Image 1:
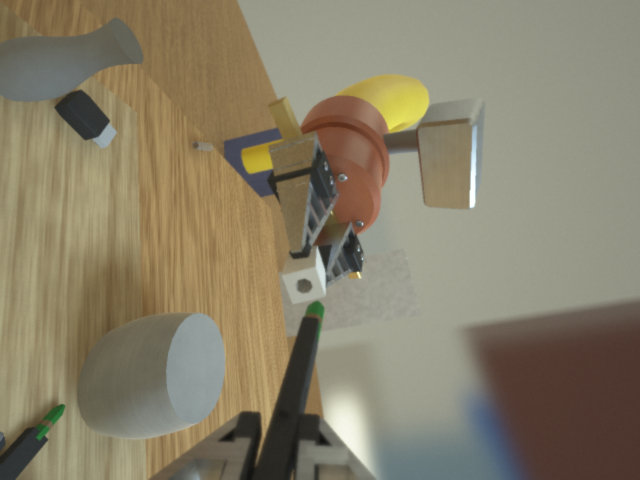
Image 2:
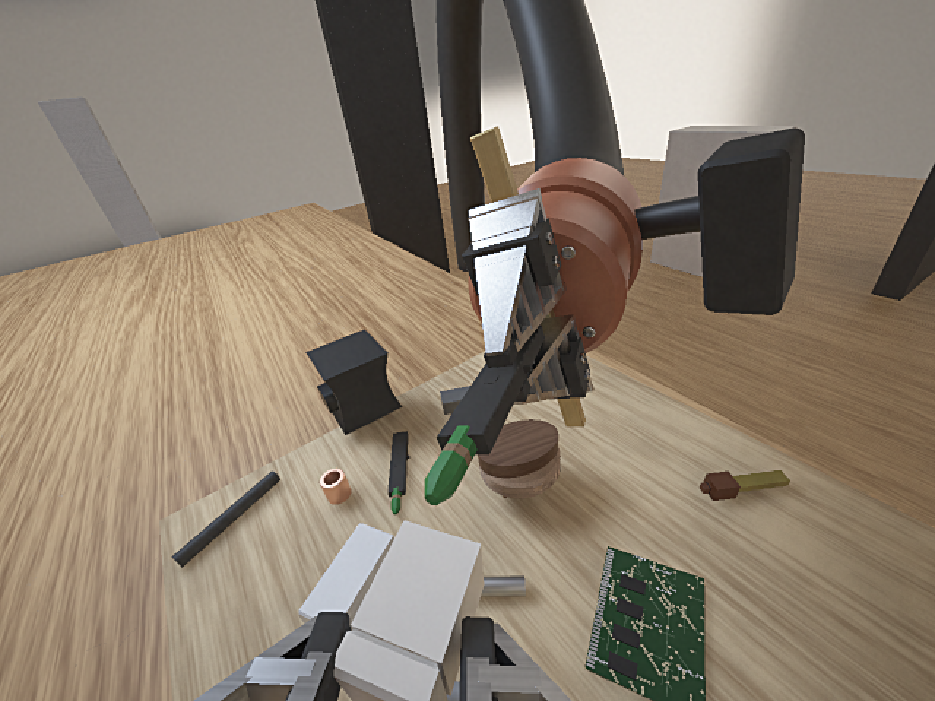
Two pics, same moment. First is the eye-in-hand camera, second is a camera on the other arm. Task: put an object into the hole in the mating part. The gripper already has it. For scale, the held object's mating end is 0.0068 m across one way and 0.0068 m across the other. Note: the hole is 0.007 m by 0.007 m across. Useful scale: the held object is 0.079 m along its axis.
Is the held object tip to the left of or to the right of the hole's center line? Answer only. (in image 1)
right
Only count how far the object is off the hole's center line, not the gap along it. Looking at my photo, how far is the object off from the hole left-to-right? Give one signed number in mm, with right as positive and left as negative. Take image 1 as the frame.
+6.2 mm
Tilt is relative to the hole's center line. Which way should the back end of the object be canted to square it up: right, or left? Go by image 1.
It should be canted right.
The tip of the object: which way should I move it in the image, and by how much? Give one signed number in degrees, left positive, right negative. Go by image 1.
7°
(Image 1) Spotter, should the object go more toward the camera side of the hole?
Yes
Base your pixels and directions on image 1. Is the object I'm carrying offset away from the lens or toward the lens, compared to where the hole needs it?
It's offset away from the lens.
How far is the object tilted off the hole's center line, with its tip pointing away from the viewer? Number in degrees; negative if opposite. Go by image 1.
-1
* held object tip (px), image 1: (317, 303)
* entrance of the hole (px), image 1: (303, 286)
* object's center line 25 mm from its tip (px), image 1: (306, 349)
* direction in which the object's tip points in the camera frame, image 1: [0.14, -0.38, 0.92]
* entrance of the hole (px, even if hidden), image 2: (445, 553)
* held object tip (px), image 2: (431, 500)
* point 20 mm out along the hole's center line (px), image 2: (478, 470)
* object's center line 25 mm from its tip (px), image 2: (474, 424)
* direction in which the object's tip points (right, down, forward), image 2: [-0.36, 0.46, -0.81]
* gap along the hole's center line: 7.1 mm
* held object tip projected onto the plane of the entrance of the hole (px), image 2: (416, 531)
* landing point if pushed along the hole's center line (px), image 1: (317, 294)
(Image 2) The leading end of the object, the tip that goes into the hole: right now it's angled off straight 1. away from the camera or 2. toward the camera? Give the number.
2
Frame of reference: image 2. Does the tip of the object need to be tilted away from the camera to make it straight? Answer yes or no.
yes
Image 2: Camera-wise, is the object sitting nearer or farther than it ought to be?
nearer
